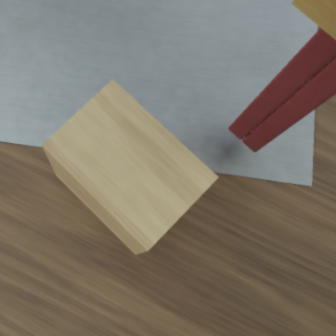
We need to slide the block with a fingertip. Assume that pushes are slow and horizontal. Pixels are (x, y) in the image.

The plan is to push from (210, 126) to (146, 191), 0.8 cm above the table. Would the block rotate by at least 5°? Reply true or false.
true
